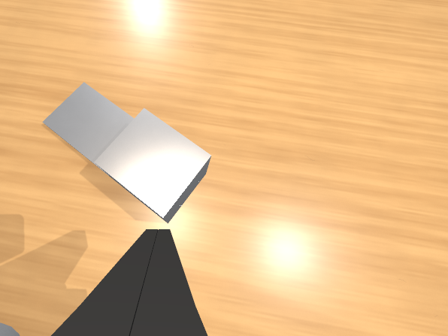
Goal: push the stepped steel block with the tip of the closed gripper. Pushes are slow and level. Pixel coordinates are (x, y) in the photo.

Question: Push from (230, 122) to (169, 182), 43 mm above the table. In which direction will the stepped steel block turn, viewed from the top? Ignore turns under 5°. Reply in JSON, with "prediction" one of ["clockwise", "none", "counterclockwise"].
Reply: {"prediction": "clockwise"}
